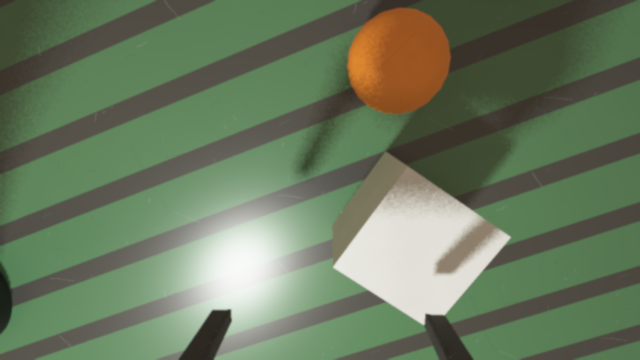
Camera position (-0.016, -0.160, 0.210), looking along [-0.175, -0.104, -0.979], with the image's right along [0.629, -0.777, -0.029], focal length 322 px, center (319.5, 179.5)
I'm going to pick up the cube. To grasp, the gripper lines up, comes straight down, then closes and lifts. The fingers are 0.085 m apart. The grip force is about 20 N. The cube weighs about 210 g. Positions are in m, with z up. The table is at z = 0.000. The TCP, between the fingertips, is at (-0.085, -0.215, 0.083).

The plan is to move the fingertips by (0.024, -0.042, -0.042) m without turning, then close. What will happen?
It slips out as the fingers close.

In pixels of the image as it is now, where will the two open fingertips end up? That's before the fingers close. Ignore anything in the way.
(335, 283) and (486, 286)

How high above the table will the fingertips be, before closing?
0.041 m
